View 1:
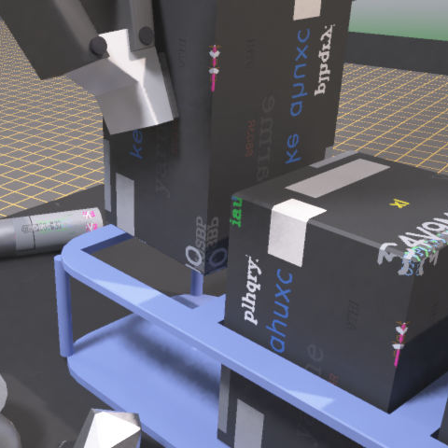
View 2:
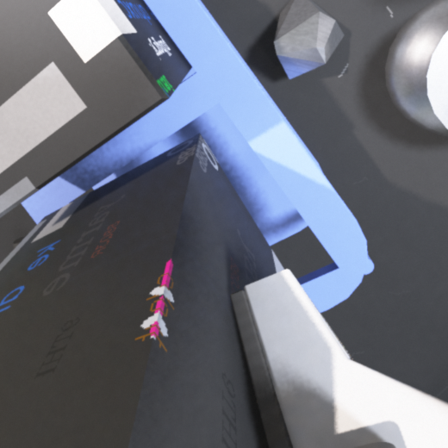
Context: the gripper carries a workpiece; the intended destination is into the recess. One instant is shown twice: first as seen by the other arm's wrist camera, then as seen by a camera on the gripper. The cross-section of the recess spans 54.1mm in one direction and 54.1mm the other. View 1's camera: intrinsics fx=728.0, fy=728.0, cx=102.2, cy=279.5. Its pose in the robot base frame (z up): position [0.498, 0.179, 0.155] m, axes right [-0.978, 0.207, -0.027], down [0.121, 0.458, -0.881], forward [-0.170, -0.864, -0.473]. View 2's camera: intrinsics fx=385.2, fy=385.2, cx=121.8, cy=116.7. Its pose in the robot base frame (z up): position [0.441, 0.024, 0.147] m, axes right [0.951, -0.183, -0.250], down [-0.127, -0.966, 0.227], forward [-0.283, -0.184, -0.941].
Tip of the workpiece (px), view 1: (211, 227)
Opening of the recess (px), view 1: (192, 252)
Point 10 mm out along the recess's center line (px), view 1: (192, 224)
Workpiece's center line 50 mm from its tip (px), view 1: (218, 78)
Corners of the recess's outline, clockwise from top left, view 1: (79, 249), (191, 208), (307, 254), (192, 309)
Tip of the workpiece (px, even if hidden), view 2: (166, 255)
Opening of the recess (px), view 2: (194, 233)
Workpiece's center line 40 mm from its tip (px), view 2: (134, 383)
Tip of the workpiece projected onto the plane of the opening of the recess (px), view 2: (170, 241)
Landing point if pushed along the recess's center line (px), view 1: (210, 246)
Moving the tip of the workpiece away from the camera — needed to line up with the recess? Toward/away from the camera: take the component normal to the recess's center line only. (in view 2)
No
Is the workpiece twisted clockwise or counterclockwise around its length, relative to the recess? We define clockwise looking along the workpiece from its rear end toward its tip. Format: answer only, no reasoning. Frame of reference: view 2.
Clockwise
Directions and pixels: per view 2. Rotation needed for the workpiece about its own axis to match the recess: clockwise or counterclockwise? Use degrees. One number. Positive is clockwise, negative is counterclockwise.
-5
